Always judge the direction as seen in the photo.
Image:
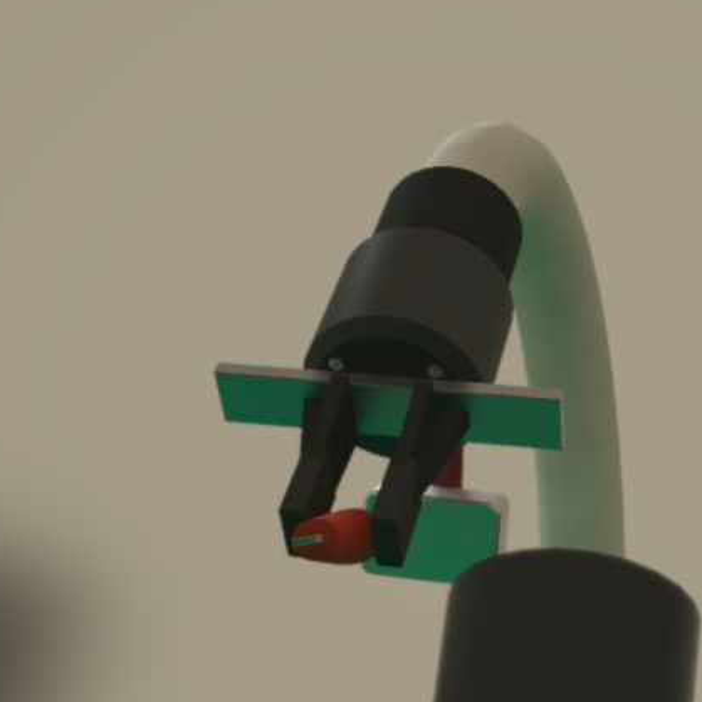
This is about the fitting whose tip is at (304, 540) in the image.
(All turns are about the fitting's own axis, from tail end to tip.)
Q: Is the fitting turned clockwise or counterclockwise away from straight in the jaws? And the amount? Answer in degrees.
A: 15° counterclockwise
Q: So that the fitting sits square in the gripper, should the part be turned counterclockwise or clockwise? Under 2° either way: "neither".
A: Clockwise
